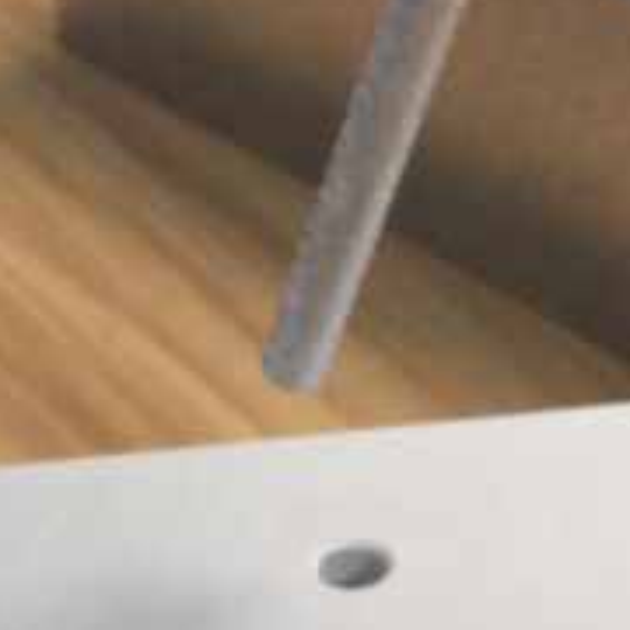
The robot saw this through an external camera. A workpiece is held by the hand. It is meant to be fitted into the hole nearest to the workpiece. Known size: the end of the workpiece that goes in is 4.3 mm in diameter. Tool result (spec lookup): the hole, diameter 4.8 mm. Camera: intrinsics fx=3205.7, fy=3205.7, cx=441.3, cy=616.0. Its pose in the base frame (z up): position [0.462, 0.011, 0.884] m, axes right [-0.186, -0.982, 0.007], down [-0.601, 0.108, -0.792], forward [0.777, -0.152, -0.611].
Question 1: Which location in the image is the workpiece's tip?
(291, 371)
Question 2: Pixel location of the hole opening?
(351, 563)
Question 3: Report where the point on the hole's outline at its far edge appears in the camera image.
(351, 542)
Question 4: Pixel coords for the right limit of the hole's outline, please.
(387, 562)
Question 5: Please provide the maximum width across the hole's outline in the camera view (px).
71 px
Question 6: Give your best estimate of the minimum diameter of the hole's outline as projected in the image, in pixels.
42 px
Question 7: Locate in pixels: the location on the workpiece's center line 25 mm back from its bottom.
(408, 51)
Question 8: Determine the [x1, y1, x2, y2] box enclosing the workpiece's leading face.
[259, 350, 323, 392]
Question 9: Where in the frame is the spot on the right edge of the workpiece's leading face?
(323, 378)
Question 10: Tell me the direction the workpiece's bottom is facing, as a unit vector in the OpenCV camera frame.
[-0.31, 0.71, 0.63]
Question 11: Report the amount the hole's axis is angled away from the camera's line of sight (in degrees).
53°
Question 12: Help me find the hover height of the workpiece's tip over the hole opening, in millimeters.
14.8 mm
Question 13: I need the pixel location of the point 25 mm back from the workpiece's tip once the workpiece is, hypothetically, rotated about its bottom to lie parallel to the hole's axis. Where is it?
(282, 20)
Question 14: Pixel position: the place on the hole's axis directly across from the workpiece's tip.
(349, 378)
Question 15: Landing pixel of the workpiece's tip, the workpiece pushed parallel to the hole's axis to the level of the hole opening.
(296, 556)
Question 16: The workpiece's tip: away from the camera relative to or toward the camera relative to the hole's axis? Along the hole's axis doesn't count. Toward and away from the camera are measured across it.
away
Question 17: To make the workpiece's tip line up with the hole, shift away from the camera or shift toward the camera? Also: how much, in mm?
toward, 0.9 mm
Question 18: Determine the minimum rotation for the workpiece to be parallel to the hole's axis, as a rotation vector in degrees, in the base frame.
[-17, 7, 0]
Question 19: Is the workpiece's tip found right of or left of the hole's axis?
left
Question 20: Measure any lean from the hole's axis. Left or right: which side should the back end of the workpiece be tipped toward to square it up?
Left
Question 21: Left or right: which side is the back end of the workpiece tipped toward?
Right
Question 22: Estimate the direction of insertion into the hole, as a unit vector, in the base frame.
[0.00, 0.00, -1.00]
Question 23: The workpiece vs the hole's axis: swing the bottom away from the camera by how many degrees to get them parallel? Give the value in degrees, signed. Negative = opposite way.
-4
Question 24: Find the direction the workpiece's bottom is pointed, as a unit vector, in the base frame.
[0.11, 0.29, -0.95]
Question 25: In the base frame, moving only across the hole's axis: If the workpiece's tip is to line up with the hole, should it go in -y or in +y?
-y
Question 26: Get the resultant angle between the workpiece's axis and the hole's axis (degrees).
18°
